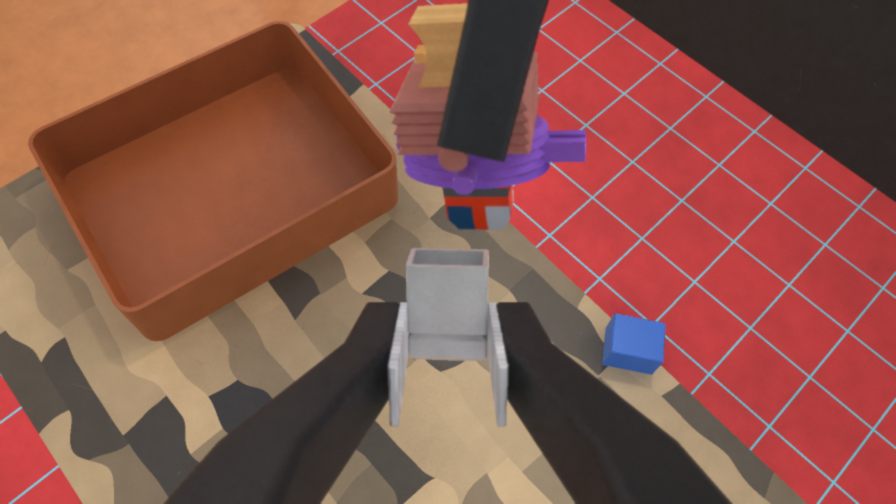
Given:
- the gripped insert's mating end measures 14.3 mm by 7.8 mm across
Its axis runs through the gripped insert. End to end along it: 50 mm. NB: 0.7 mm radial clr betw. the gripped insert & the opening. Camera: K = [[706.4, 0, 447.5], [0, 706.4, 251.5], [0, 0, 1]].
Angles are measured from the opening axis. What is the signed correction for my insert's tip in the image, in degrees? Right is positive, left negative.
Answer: -6.0°
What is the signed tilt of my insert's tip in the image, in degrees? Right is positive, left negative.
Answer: 6.0°
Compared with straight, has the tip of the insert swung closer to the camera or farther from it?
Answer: farther
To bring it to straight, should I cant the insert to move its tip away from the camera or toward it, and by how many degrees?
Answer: Tip toward the camera, 19.3°
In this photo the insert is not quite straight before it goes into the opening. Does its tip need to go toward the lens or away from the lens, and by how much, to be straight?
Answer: Toward the lens, 19.3°
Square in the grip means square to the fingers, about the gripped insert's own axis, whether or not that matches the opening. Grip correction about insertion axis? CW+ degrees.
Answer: -8.0°
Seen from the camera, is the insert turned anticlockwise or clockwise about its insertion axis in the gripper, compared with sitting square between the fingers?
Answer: Clockwise
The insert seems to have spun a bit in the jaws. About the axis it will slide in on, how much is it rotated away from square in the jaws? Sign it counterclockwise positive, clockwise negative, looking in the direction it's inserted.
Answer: -8.0°
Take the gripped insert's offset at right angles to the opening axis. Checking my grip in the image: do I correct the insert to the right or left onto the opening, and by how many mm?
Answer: Left, 7.7 mm
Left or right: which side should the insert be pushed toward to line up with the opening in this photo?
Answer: left
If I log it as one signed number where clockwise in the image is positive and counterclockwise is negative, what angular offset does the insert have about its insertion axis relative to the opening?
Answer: 7.1°
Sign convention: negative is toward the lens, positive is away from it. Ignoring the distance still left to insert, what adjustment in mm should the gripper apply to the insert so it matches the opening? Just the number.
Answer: -6.6
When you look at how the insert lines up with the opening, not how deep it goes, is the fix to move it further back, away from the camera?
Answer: No
